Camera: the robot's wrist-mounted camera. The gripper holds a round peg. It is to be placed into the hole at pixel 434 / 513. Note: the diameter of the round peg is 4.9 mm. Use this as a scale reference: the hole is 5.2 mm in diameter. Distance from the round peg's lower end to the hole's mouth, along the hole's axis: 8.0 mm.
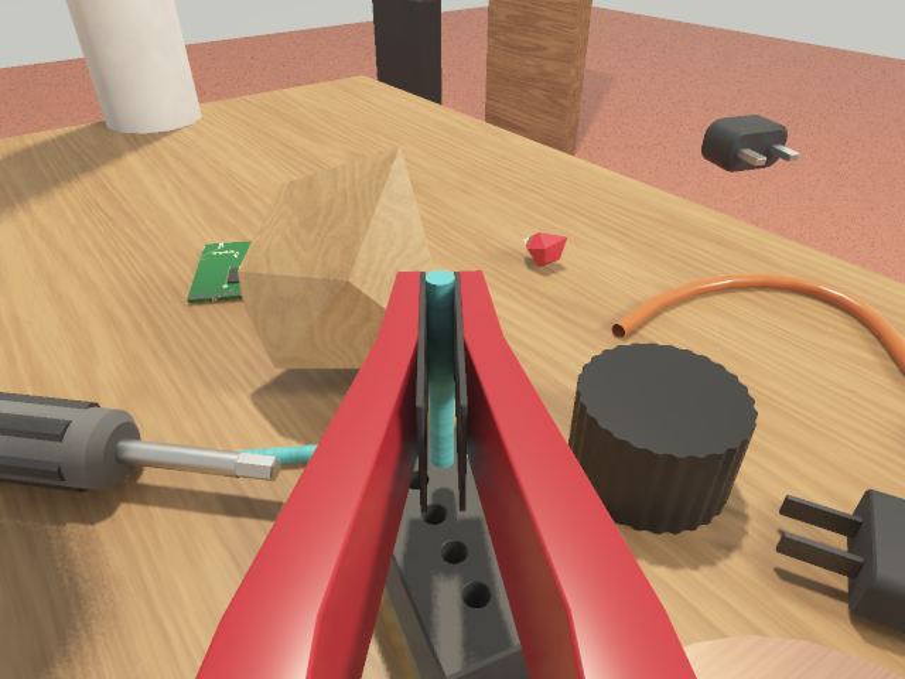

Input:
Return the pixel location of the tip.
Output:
[442, 459]

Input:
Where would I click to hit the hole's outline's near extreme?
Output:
[434, 524]

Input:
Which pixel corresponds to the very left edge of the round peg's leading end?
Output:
[430, 459]

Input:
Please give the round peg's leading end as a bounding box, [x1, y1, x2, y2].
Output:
[430, 450, 454, 468]

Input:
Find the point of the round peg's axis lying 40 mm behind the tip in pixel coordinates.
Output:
[440, 294]

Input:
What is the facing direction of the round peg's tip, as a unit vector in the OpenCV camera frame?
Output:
[0.00, 0.81, 0.59]

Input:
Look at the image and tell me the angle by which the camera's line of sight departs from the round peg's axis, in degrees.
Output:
43°

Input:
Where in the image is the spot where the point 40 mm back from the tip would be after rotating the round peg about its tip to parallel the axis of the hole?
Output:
[440, 294]

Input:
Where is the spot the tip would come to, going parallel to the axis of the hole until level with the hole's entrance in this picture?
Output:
[442, 485]

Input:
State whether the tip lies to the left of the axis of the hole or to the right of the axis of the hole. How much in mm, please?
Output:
Right, 1.9 mm

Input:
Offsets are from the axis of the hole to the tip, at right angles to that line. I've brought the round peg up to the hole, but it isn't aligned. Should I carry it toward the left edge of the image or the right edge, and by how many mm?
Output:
The left edge, 1.9 mm

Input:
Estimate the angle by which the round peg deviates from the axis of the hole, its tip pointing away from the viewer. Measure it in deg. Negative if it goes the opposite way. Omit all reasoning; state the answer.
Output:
0

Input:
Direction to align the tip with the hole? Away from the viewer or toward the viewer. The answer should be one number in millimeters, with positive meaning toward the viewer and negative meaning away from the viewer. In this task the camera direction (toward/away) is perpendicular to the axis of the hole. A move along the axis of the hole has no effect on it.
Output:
7.5

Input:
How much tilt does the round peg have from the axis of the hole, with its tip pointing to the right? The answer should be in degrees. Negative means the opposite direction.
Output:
0
